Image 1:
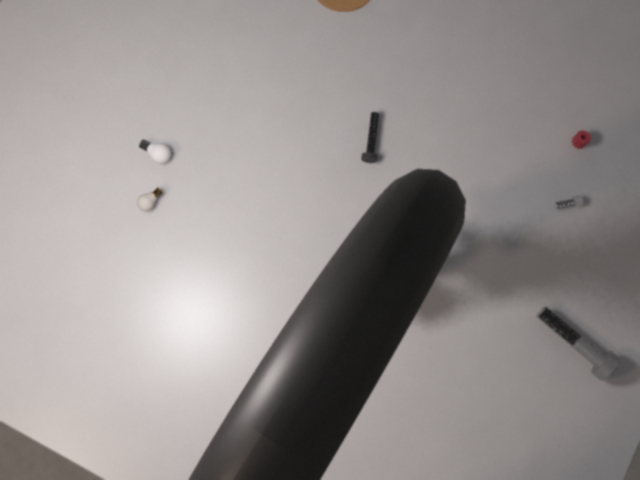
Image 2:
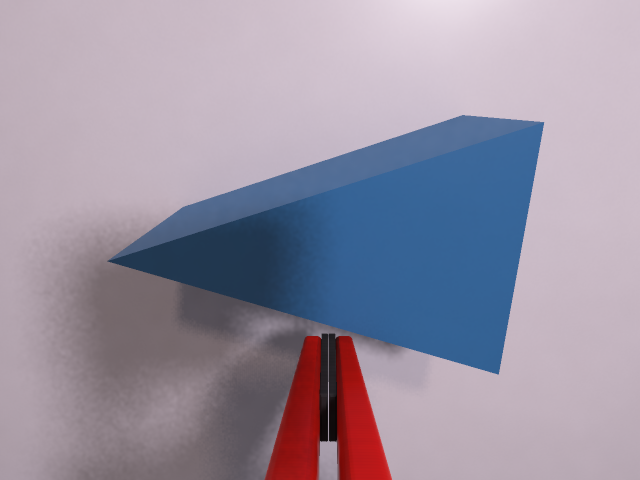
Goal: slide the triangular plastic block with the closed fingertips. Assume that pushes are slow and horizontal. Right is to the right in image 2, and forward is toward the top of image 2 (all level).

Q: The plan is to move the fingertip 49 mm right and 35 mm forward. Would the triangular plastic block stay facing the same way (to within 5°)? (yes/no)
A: no

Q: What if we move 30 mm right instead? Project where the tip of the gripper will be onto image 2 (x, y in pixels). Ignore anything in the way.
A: (444, 354)

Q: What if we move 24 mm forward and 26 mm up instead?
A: (329, 327)

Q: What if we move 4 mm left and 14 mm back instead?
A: (313, 395)

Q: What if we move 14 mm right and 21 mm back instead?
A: (378, 419)
